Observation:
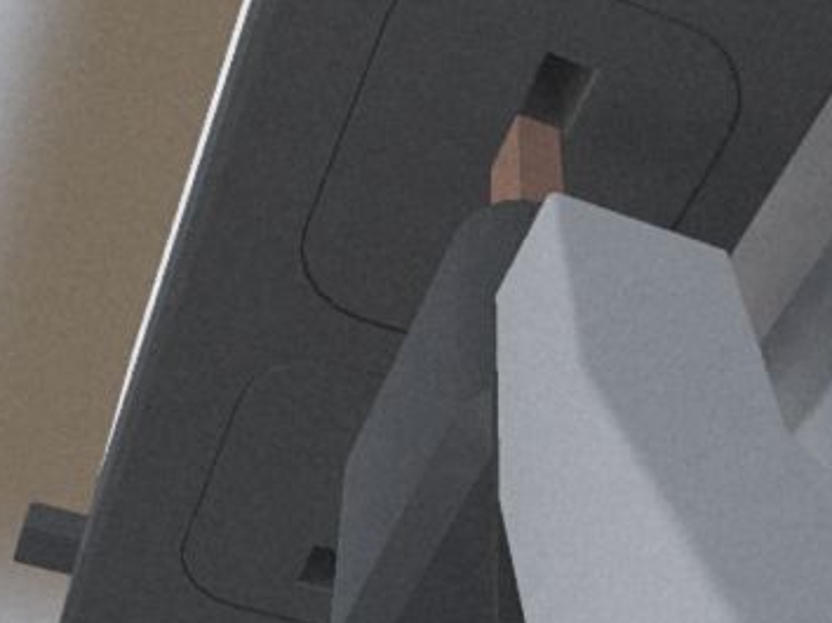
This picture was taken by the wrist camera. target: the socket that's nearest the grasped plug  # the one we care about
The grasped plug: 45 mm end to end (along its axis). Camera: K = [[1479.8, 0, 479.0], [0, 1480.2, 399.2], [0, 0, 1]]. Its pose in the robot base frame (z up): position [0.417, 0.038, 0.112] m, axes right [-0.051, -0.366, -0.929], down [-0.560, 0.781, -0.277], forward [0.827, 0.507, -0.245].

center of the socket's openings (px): (512, 184)
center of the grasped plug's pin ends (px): (478, 238)
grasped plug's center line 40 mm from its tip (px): (478, 545)
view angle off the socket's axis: 33.2°
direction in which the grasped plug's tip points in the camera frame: [0.00, -0.66, 0.75]
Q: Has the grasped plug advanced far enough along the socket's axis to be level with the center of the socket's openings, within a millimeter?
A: no
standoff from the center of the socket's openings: 8.8 mm
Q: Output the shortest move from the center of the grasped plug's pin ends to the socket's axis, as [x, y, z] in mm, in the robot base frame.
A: [-0.2, -1.6, -3.0]
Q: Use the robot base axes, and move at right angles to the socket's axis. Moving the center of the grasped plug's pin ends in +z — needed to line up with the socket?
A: no
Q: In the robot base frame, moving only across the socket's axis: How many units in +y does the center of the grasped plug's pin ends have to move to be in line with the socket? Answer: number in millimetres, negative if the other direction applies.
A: -1.6
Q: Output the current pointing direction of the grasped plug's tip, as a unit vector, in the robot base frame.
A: [0.99, -0.14, 0.00]
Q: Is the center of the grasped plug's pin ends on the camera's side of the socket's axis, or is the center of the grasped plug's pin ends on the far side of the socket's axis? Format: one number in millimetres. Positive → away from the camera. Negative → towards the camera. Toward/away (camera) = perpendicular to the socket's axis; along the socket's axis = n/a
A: 0.3
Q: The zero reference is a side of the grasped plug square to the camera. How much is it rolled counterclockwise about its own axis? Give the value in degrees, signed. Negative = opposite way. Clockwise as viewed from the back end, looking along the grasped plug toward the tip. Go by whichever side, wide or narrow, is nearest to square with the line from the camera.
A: -22.0
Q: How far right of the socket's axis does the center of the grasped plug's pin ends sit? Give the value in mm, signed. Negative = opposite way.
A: -3.4
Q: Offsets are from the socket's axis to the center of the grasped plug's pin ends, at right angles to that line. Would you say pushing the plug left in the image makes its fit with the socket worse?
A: Yes
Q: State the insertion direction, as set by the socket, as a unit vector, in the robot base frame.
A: [0.99, -0.14, 0.00]
